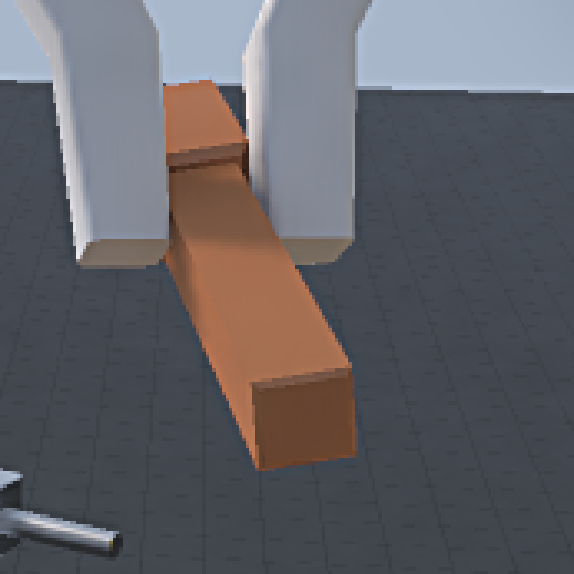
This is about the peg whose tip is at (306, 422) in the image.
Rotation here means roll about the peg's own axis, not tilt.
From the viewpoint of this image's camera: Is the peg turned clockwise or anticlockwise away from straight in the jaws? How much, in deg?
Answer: 9° anticlockwise
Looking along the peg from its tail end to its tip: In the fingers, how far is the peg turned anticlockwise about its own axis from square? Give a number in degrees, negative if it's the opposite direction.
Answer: -9
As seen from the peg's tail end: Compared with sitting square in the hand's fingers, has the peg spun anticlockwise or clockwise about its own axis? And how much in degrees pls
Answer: 9° clockwise
